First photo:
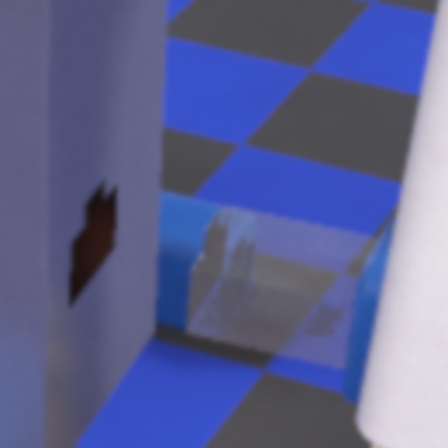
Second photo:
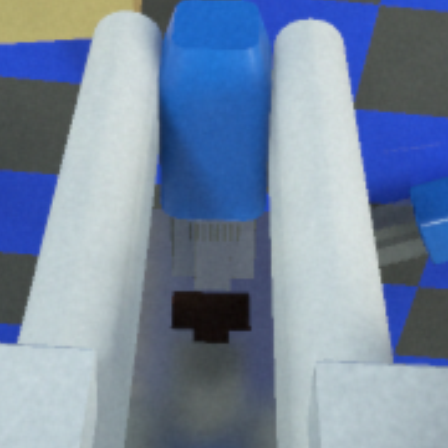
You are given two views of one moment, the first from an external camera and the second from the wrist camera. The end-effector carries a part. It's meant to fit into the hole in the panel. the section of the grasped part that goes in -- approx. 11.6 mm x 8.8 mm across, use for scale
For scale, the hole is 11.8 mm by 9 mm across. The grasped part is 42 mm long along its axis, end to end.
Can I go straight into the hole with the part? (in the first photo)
No. Swing the part's rear end 2.0 degrees nearer to the camera, pivoting on its tip. Then slide it straight in.
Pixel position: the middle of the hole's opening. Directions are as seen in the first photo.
(93, 245)
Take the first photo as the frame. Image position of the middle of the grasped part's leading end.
(207, 270)
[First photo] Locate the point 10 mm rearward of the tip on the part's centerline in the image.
(313, 294)
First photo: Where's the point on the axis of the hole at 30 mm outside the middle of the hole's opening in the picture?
(409, 312)
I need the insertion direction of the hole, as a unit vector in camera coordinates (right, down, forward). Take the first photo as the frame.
[-0.92, -0.26, 0.30]
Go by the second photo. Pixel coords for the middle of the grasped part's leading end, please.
(213, 260)
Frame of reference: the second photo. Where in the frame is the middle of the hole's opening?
(210, 310)
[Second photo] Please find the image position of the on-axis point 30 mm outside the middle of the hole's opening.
(218, 166)
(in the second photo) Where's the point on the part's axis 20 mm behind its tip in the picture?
(214, 157)
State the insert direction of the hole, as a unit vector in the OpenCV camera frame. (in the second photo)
[-0.03, 0.83, 0.55]
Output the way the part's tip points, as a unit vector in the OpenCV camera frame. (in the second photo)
[0.00, 0.85, 0.53]
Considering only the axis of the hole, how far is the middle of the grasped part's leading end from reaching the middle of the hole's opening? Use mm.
11.1 mm
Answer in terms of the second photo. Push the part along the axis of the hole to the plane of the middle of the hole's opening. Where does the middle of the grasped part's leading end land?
(210, 310)
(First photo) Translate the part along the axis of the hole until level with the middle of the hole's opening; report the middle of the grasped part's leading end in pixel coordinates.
(93, 246)
